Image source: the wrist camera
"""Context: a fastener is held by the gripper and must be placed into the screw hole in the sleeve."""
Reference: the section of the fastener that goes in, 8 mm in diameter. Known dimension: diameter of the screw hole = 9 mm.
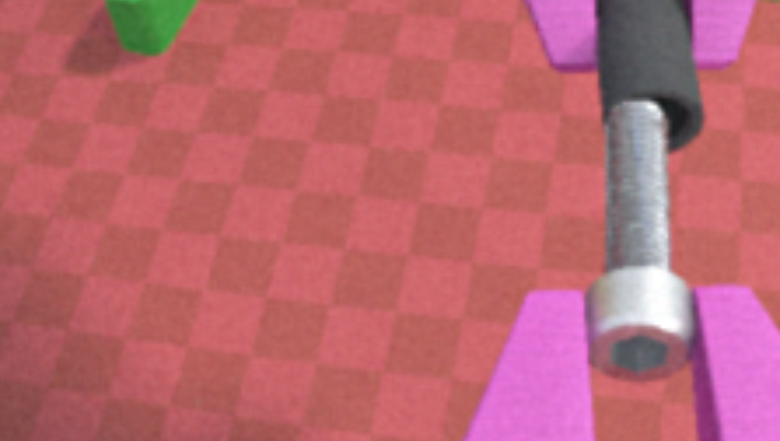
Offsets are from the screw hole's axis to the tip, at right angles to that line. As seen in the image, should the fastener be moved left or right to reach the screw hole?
Right
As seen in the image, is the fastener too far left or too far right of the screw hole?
Too far left
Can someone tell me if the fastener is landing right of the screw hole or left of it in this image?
It's landing left of it.
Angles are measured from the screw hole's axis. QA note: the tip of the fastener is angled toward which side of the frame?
Right
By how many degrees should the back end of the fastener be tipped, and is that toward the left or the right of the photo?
4°, toward the right.
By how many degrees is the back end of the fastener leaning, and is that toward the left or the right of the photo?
4°, toward the left.
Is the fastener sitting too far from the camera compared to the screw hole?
No
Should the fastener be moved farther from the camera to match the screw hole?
Yes
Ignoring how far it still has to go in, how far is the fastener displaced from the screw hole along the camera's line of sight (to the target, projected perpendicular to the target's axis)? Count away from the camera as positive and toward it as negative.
-2.0 mm
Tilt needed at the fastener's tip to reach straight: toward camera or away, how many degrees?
Toward, 5°
